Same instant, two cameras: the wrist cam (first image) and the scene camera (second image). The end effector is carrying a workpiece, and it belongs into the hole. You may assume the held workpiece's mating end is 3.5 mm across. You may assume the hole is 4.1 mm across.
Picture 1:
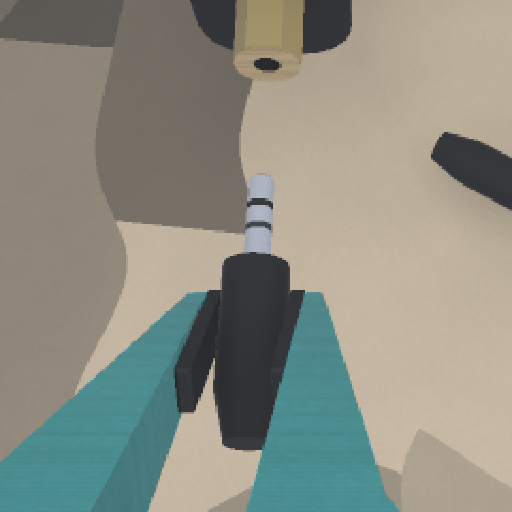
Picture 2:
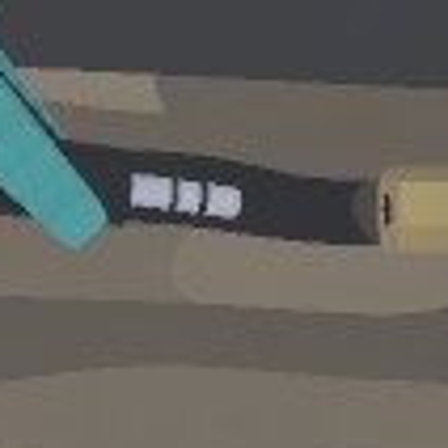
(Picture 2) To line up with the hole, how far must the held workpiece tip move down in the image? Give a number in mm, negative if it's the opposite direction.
0.6
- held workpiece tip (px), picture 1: (261, 178)
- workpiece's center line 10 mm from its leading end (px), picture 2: (157, 192)
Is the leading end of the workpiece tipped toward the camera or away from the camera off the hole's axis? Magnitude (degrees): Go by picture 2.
3 degrees away
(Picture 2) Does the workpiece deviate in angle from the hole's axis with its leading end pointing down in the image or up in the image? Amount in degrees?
7 degrees down
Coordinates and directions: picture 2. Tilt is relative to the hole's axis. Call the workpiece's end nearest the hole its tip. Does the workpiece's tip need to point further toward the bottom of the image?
No
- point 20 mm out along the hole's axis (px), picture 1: (261, 190)
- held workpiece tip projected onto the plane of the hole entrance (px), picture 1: (266, 62)
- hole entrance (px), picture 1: (267, 64)
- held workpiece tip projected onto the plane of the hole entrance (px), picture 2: (387, 204)
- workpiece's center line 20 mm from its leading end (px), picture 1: (254, 308)
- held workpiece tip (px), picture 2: (239, 203)
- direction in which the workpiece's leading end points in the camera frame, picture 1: [-0.01, -0.91, 0.42]
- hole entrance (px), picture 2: (387, 209)
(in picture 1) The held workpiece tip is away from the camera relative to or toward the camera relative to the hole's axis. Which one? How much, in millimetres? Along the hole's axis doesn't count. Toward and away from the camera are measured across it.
0.7 mm toward
